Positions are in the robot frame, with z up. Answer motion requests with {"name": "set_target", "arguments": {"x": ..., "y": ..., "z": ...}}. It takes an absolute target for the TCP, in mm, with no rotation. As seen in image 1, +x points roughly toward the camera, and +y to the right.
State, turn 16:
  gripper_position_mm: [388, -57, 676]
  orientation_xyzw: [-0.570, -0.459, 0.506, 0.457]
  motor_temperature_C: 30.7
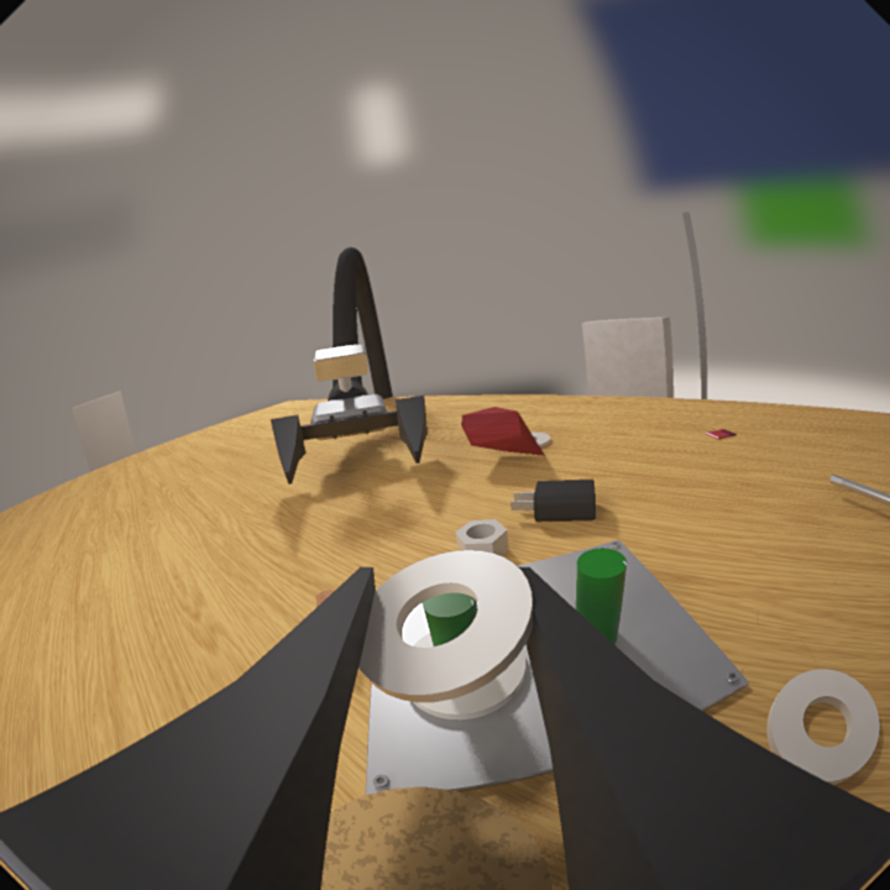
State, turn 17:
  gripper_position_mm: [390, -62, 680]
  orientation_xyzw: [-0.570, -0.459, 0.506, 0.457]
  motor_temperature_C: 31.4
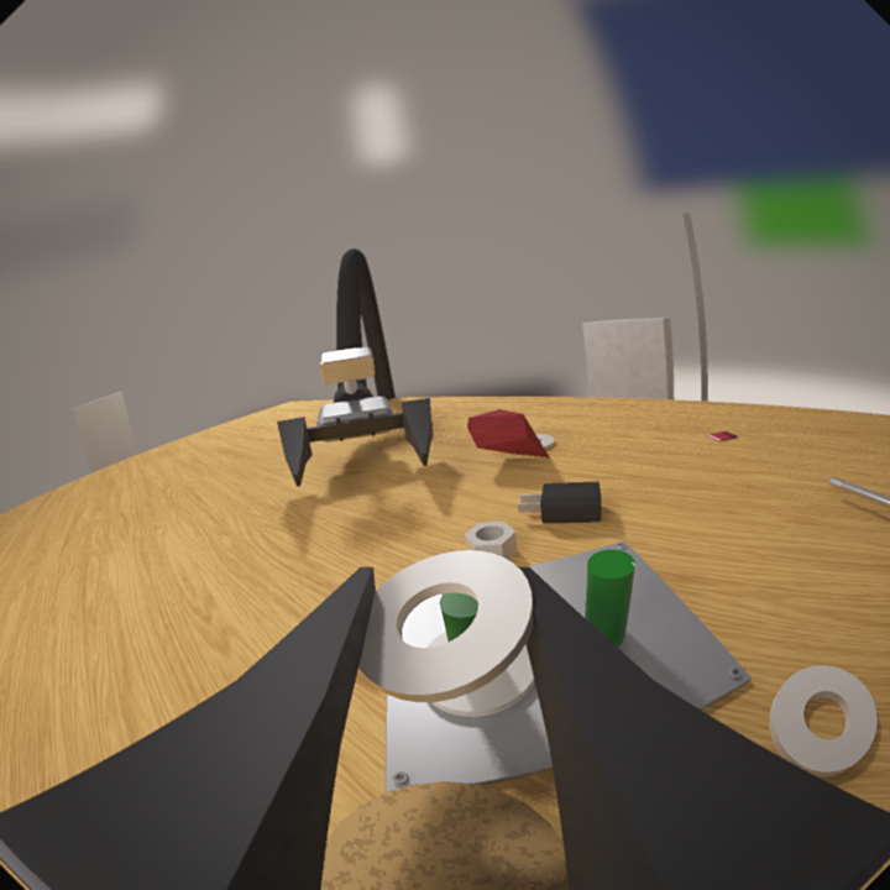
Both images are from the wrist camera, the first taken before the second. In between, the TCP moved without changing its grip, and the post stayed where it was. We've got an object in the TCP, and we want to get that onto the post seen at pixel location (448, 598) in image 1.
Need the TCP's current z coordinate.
680

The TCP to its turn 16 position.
{"name": "set_target", "arguments": {"x": 388, "y": -57, "z": 676}}
